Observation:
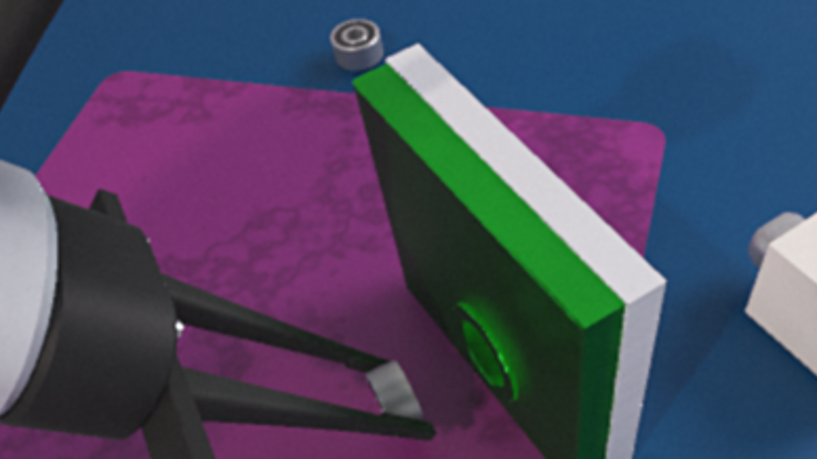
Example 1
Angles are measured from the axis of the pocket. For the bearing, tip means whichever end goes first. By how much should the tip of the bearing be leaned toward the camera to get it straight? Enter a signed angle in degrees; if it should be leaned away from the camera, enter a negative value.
-4°

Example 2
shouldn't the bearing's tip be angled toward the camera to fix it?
no

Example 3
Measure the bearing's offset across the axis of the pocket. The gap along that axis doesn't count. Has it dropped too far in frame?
No

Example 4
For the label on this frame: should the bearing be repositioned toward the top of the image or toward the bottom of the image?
Bottom

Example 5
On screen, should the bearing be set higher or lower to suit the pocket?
lower

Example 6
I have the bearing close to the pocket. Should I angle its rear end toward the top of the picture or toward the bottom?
Bottom

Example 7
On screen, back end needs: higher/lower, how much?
Lower, 5°

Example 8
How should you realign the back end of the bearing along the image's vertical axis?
Tilt it down
